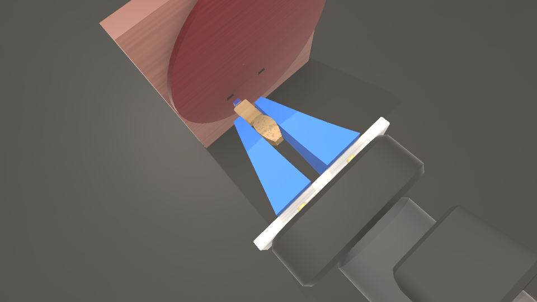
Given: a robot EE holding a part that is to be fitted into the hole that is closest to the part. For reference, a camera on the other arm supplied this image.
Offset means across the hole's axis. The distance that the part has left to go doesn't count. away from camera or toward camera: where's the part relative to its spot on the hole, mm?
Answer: away from camera, 5.5 mm
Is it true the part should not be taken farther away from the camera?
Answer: Yes
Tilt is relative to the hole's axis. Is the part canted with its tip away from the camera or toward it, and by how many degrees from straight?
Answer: Tip away from the camera, 19°
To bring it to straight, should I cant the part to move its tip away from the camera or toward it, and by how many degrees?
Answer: Tip toward the camera, 19°
